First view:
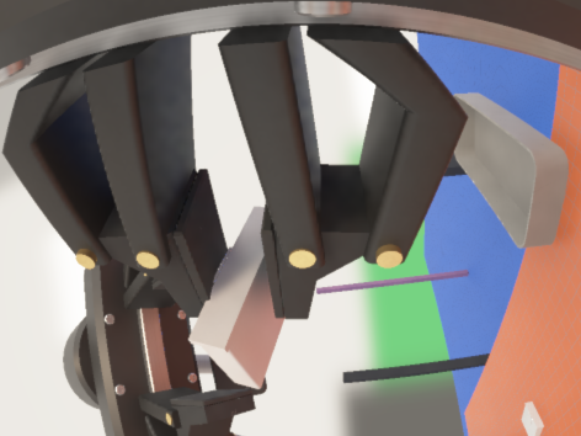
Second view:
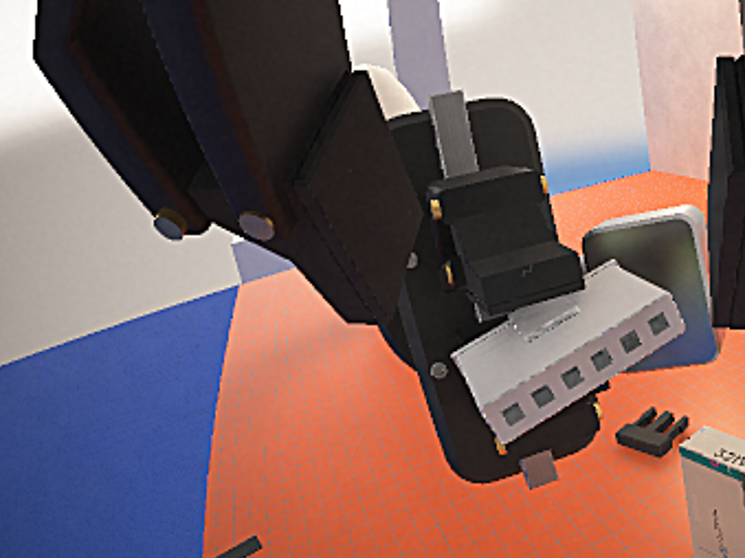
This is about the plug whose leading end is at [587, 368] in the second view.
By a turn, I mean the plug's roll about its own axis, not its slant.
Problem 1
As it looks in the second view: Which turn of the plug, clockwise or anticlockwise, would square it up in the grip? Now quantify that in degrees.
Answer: 15° clockwise
